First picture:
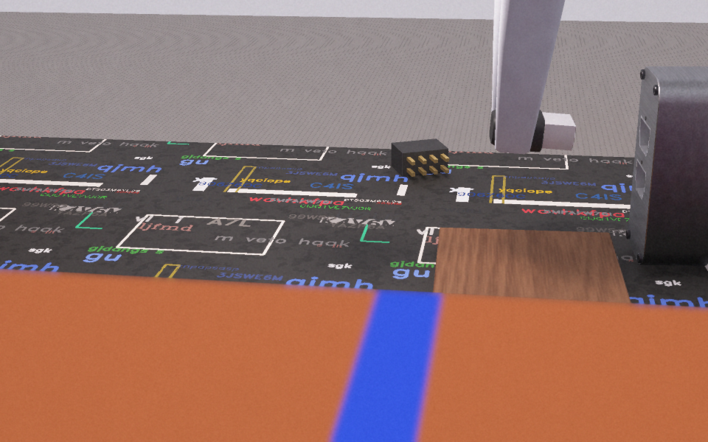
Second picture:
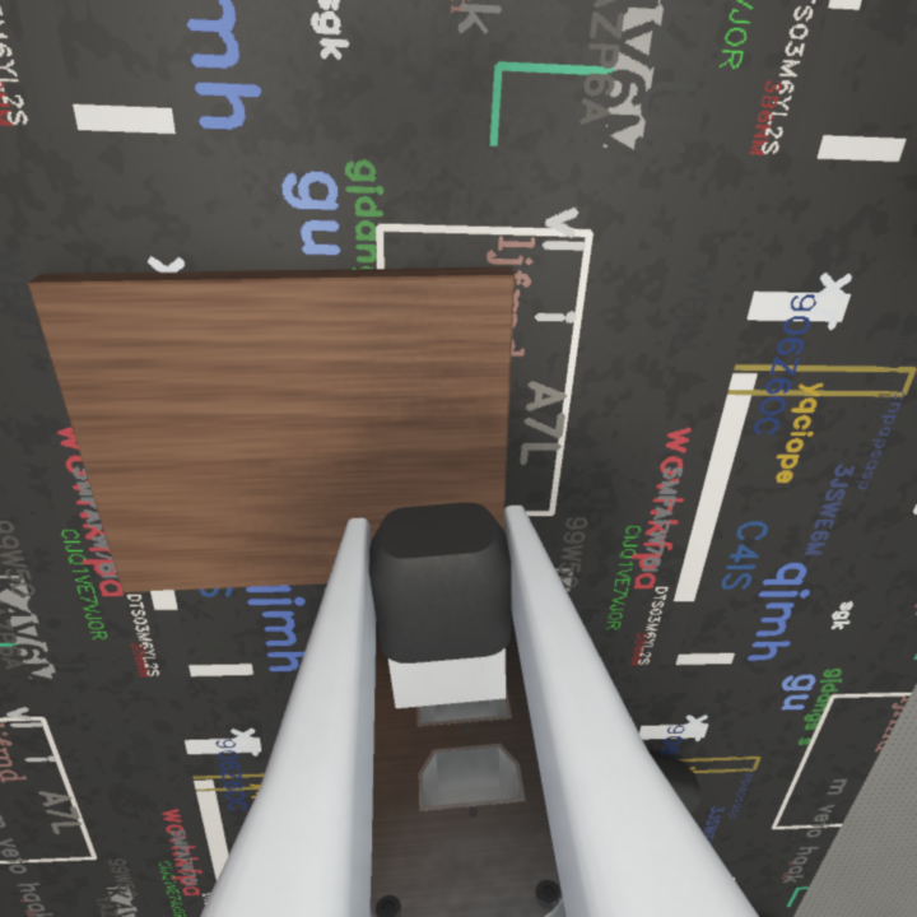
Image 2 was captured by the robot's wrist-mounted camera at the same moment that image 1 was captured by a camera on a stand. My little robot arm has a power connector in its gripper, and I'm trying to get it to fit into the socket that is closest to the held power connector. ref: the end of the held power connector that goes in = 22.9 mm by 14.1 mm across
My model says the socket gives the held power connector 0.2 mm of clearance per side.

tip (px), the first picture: (571,133)
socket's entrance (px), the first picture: (644,136)
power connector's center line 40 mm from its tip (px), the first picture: (495,127)
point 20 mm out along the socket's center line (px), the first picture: (605,136)
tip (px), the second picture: (448,676)
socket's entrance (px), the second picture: (469,775)
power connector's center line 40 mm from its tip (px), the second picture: (437,537)
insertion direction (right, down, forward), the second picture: [0.04, 0.86, 0.51]
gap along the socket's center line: 38 mm
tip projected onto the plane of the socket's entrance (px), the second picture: (456,786)
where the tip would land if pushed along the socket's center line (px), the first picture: (646,133)
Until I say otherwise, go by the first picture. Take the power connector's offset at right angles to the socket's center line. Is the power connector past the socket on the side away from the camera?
No
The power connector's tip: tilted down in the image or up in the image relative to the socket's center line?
down
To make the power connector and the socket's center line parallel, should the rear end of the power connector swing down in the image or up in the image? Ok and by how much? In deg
down, 4°
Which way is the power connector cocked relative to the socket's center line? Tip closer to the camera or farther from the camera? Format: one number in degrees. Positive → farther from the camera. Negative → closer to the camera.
1
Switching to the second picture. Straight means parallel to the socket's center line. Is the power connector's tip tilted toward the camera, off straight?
No.
